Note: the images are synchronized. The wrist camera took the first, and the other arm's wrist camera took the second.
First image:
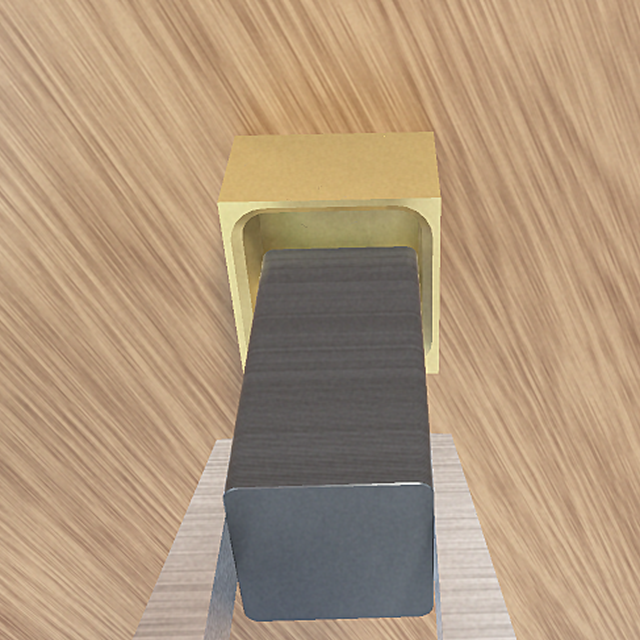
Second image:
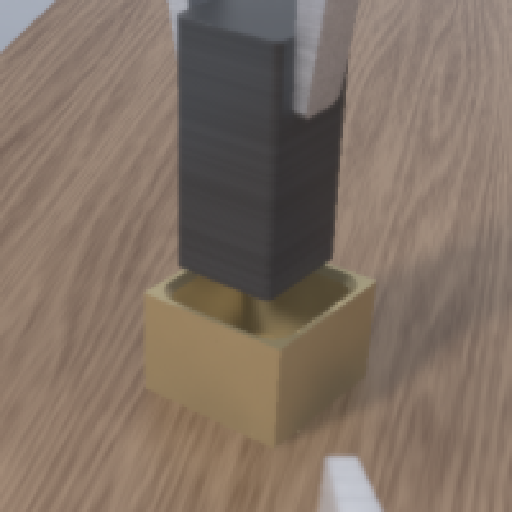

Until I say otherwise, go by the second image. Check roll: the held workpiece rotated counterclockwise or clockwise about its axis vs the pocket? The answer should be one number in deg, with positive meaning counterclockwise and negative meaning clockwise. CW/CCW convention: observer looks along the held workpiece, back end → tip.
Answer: 0

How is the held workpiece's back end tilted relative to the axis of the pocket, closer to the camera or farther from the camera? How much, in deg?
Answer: 0°

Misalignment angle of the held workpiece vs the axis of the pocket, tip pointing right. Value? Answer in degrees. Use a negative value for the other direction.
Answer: 0

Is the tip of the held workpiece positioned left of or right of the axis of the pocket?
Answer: left

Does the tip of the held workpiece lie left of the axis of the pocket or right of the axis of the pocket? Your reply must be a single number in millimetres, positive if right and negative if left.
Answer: -2

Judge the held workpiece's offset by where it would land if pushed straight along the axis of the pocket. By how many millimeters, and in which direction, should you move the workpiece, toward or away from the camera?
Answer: 1 mm toward the camera
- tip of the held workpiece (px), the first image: (343, 311)
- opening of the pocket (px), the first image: (335, 293)
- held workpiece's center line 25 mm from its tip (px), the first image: (340, 390)
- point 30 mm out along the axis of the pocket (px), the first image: (330, 385)
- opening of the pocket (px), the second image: (260, 286)
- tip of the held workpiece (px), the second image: (255, 261)
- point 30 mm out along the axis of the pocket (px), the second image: (265, 179)
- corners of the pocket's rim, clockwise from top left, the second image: (163, 291), (246, 240), (357, 281), (276, 339)
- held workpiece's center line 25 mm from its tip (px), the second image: (259, 171)
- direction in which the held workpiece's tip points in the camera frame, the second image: [0.01, 0.81, 0.58]
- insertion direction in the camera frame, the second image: [0.01, 0.81, 0.58]
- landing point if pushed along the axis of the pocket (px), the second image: (254, 284)
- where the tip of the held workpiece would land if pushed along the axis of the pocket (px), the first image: (344, 292)
